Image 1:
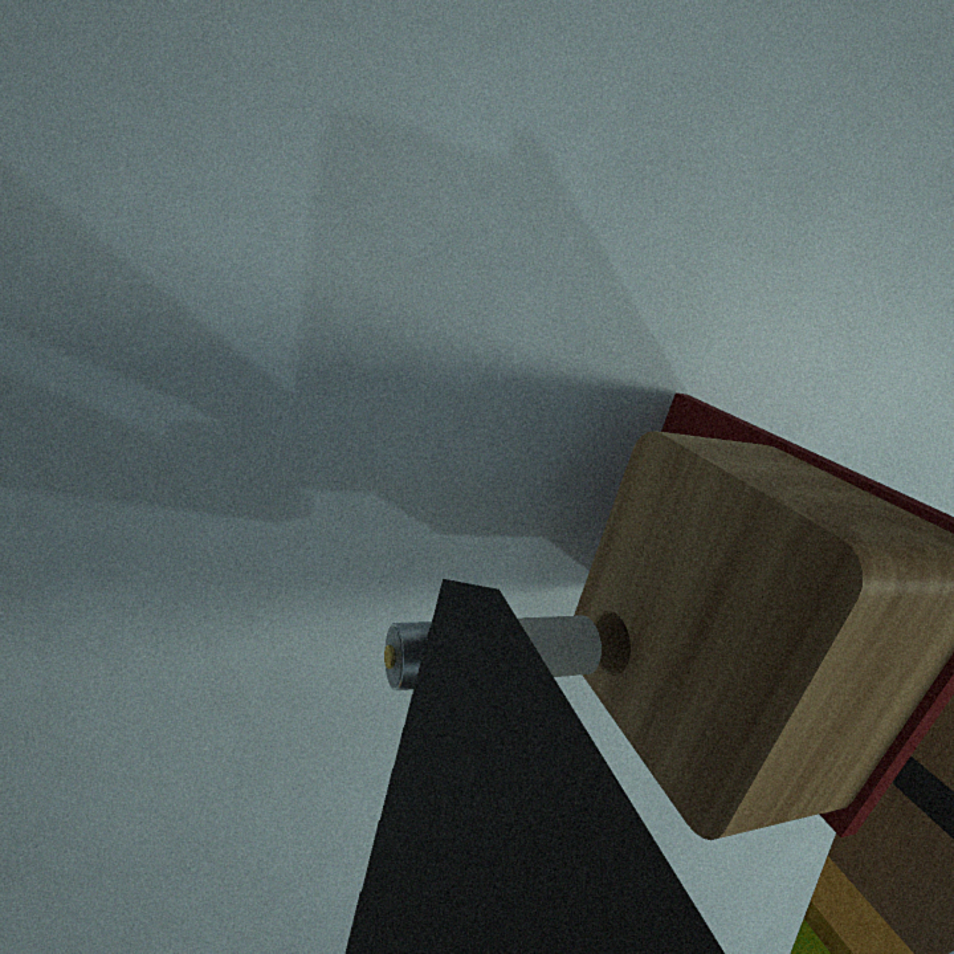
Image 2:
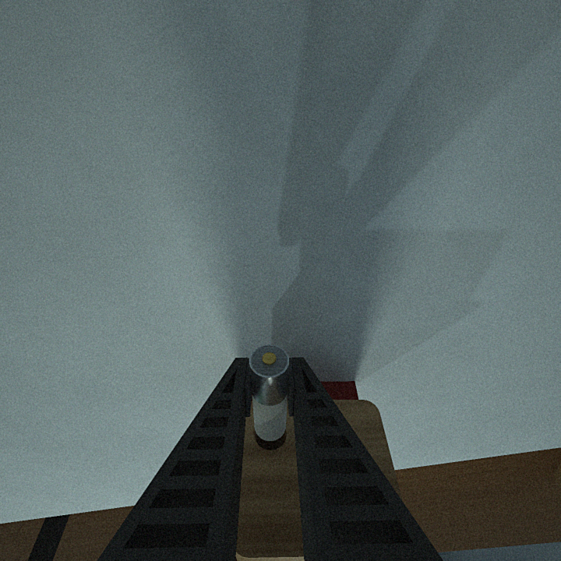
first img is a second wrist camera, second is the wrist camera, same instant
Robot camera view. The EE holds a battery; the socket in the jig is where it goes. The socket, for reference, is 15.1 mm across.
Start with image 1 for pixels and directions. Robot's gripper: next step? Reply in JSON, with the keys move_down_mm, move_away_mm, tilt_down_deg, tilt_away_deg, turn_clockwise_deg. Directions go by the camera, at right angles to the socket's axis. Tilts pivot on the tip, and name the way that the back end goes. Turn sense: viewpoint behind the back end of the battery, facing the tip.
{"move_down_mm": -0.1, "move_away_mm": -0.1, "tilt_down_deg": 0, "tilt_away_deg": 0, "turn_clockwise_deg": 0}
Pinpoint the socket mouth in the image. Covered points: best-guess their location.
(610, 642)
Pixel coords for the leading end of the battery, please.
(585, 644)
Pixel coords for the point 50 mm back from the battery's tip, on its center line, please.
(392, 656)
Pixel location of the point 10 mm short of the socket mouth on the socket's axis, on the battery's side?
(577, 644)
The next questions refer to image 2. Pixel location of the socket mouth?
(270, 433)
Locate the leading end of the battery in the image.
(270, 425)
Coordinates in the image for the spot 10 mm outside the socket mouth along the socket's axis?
(270, 423)
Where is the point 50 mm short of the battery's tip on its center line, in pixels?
(269, 359)
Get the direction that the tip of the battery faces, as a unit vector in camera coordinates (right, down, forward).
[-0.01, 0.75, 0.67]
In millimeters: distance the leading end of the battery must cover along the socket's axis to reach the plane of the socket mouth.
8 mm
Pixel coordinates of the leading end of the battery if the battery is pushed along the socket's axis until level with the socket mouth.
(270, 433)
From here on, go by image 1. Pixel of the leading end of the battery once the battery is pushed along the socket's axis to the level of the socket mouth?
(609, 643)
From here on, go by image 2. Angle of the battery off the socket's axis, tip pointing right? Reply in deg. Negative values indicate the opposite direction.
0
